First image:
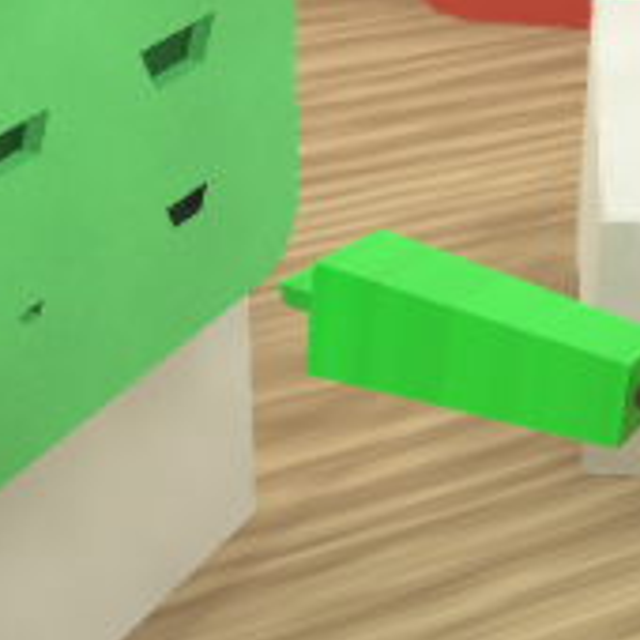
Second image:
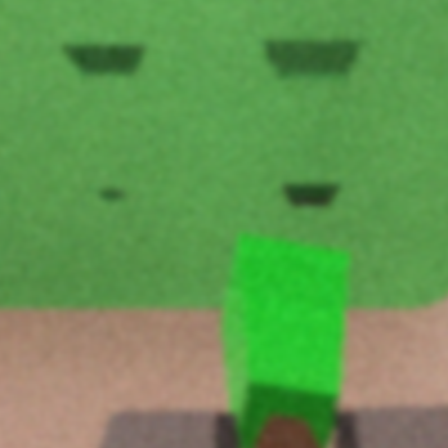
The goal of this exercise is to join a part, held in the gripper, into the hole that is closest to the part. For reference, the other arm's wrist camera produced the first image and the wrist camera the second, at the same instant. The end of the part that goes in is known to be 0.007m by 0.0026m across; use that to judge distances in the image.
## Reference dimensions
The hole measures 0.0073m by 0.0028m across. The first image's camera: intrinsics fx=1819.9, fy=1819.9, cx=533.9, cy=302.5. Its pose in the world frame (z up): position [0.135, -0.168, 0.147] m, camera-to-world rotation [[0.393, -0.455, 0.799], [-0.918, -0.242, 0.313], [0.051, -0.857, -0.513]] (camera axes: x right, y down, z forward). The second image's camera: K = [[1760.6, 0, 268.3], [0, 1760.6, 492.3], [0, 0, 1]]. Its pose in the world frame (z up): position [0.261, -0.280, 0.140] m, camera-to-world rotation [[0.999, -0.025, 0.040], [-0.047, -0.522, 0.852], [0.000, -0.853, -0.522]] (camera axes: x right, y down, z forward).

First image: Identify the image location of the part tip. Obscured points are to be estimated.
[294, 285]

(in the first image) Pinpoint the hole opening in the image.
[187, 207]

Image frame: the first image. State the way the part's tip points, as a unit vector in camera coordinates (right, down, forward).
[-0.90, -0.26, 0.35]

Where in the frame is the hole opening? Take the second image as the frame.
[310, 195]

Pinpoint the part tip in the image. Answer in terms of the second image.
[284, 268]

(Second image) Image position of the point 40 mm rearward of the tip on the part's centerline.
[286, 435]

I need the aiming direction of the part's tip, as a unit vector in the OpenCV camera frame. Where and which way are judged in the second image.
[0.00, -0.52, 0.85]

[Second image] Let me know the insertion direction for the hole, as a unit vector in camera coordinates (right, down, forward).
[0.00, -0.52, 0.85]

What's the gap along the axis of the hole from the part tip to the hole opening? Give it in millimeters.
15.1 mm

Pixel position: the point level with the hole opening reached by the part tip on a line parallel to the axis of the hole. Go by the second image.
[283, 218]

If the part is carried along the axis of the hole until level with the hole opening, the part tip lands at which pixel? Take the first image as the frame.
[169, 247]

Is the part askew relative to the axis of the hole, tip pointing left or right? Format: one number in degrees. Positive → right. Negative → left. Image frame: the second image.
0.0

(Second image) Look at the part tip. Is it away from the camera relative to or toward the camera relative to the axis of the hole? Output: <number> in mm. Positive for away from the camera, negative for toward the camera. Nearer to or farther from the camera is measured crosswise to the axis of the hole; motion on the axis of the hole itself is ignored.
2.9

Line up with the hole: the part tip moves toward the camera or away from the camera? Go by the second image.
Toward

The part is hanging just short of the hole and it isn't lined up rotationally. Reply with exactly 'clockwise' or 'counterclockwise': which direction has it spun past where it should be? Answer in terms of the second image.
clockwise

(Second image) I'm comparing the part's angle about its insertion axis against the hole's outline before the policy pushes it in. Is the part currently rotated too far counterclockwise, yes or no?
No.

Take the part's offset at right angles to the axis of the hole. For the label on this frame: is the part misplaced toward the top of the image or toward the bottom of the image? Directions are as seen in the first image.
Bottom

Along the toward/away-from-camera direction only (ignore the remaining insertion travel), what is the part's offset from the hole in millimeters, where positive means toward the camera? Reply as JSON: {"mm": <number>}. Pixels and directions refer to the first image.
{"mm": 1.1}

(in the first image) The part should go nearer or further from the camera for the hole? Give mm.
Further, 1.1 mm.
